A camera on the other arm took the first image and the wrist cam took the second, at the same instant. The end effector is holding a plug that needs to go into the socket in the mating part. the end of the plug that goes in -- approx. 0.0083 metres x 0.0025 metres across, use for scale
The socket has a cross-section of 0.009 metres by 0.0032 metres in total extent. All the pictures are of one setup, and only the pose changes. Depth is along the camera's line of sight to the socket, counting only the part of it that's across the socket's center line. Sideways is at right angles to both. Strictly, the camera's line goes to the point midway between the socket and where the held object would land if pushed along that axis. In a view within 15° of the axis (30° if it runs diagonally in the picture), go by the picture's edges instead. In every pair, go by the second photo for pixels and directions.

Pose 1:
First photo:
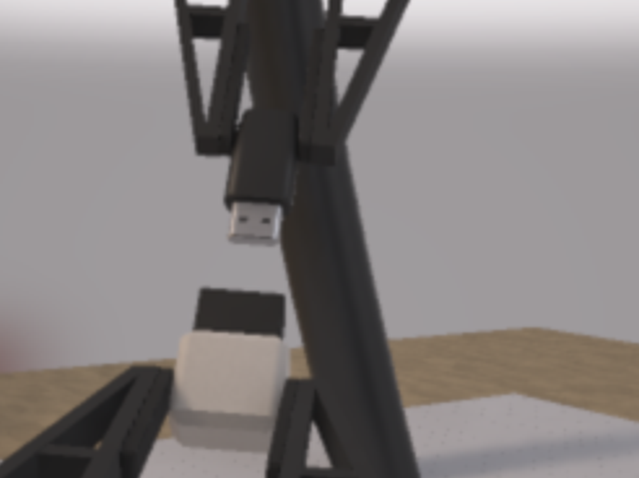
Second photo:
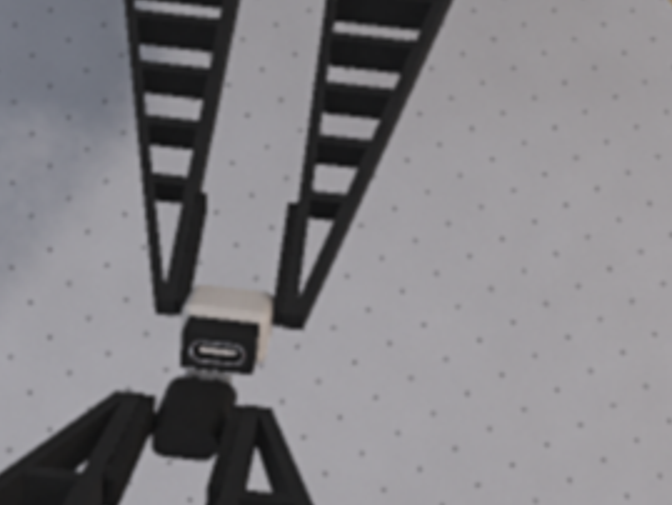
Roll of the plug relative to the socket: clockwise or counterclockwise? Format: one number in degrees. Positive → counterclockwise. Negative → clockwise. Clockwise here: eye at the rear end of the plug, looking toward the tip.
0
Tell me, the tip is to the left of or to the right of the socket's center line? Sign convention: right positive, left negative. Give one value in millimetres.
0.0
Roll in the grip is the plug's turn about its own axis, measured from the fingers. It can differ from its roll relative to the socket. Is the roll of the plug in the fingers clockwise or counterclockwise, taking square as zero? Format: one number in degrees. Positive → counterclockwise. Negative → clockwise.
0
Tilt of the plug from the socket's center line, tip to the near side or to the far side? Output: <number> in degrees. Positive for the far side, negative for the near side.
0
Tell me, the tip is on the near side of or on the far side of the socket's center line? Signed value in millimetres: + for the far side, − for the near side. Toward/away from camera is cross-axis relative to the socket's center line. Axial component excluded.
0.0
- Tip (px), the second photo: (208, 377)

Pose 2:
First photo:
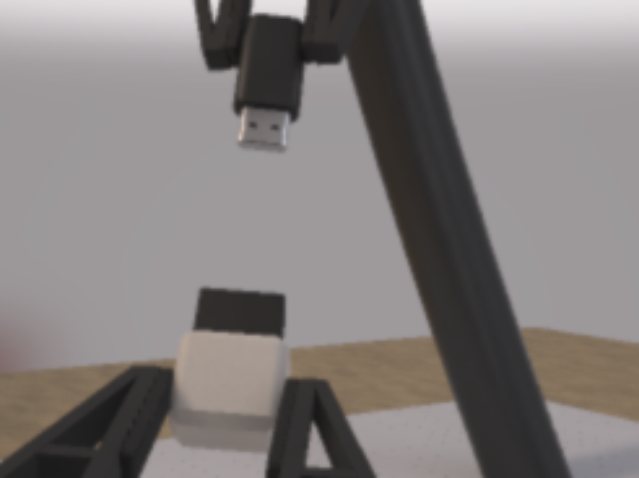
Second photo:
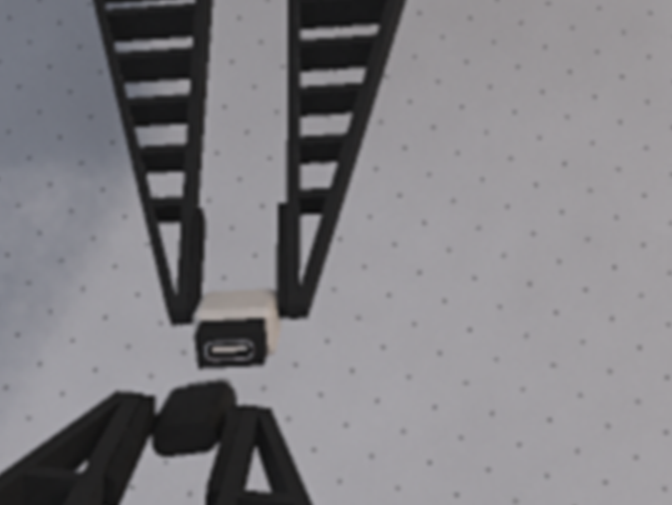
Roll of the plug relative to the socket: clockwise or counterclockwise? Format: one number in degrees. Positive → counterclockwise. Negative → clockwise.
4
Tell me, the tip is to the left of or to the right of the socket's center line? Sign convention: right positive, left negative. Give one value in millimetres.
-1.3
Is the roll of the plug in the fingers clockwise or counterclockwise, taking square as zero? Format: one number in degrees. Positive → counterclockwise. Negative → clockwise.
14
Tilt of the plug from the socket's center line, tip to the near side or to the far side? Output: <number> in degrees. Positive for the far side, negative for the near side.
5
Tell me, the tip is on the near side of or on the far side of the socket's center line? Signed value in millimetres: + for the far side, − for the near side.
-3.7
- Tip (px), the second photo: (208, 387)

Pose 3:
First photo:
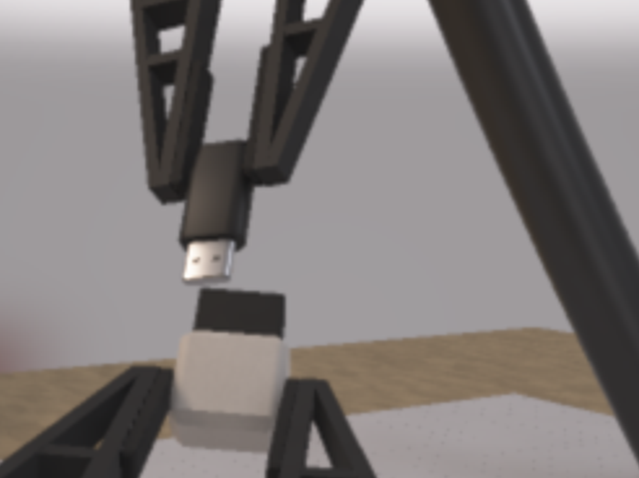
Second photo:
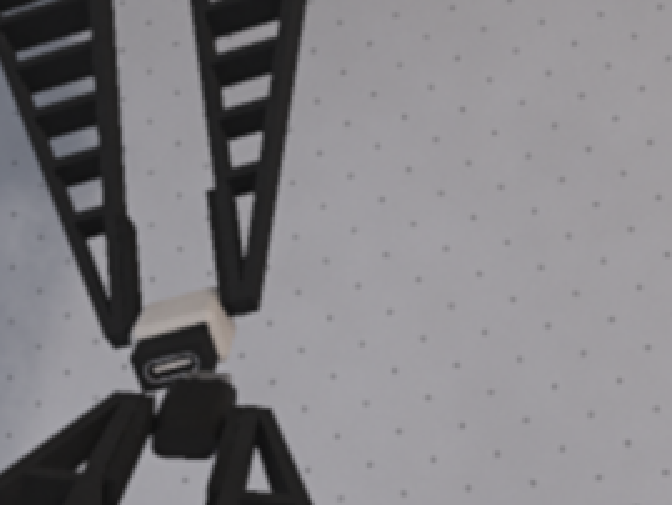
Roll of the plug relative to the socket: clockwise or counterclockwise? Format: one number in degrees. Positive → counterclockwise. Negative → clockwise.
-18
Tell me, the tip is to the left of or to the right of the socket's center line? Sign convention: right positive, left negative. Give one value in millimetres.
6.5
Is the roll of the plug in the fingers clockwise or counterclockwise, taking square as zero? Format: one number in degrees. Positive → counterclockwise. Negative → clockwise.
4
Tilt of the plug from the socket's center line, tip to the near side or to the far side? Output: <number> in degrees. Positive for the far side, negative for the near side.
2
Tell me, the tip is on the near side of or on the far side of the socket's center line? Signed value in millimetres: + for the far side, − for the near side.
-2.4
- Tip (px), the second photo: (208, 378)

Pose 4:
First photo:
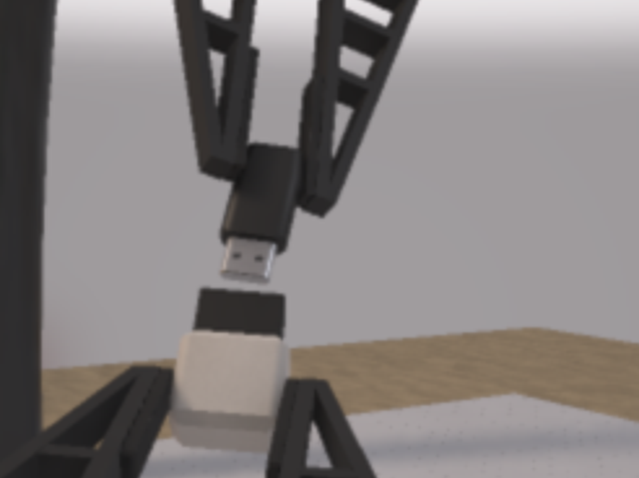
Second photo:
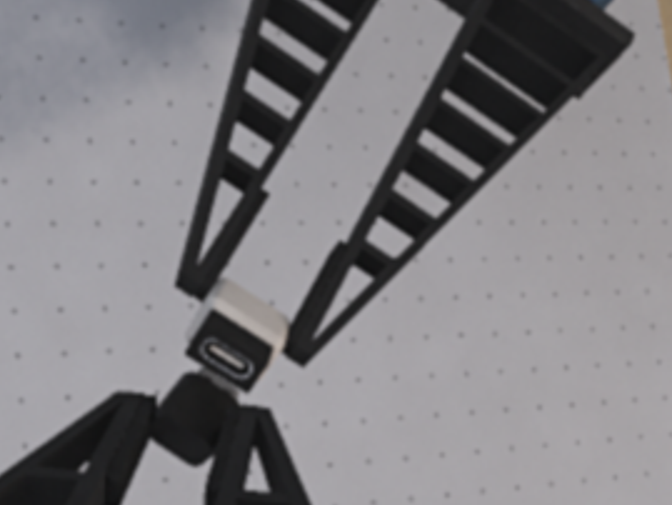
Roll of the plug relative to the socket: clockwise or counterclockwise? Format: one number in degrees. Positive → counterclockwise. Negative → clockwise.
-1
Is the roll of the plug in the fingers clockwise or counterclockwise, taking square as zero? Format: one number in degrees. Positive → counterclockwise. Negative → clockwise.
-28
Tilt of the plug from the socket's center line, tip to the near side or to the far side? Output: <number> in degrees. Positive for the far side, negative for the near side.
1
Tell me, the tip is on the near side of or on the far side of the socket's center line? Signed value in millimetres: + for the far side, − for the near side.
2.4
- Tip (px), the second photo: (218, 384)

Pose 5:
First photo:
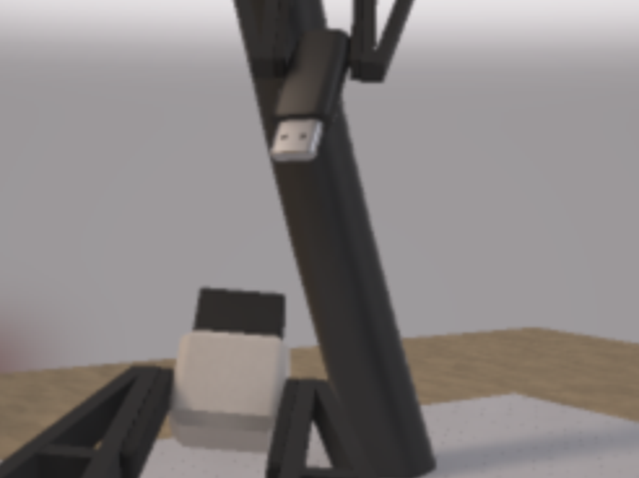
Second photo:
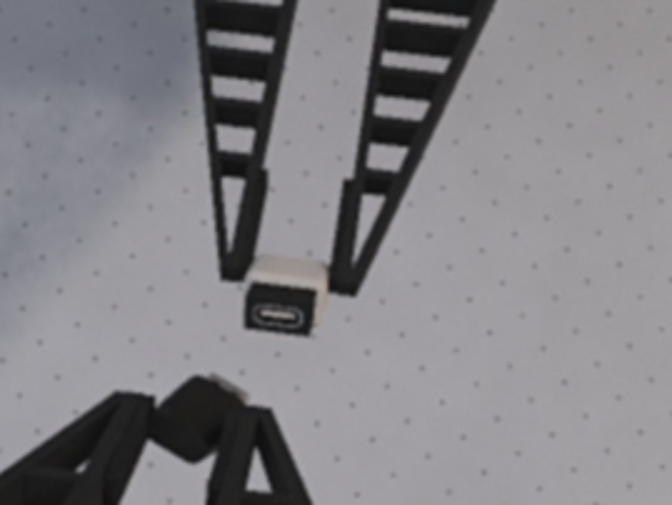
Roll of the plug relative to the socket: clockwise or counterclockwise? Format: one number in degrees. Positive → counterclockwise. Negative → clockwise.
-22
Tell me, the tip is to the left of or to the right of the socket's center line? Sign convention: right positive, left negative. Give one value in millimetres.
-3.6
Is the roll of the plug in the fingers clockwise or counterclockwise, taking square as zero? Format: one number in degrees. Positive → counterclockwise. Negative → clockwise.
-22
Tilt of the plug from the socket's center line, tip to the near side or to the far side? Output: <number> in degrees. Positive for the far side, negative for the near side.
3
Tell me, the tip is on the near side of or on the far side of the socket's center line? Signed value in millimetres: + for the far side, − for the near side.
3.3
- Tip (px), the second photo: (228, 388)
